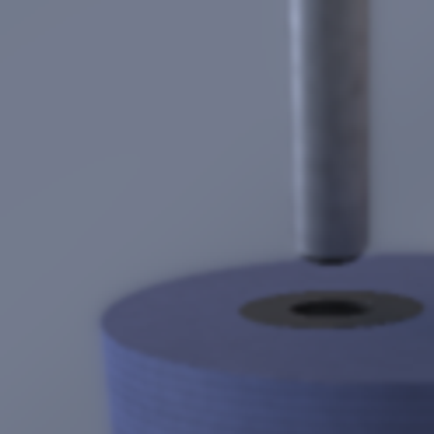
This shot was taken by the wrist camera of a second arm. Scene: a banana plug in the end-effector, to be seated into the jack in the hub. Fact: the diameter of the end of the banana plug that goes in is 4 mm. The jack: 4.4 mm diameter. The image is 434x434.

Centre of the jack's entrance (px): (331, 309)
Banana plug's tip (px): (330, 256)
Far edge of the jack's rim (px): (331, 300)
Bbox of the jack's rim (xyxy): [288, 300, 374, 318]
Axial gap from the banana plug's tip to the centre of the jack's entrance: 2.7 mm
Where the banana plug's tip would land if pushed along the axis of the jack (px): (332, 311)
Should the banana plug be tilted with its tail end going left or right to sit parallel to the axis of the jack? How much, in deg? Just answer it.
Left, 2°
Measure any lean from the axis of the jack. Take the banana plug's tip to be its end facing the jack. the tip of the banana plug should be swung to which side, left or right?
right
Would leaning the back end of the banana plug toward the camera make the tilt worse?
Yes
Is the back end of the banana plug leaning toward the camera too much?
Yes
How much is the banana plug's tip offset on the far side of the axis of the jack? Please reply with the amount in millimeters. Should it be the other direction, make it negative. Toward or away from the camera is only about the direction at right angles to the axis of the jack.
-0.5
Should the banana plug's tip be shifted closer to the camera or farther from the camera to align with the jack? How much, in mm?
Farther, 0.5 mm
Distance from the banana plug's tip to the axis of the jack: 0.5 mm
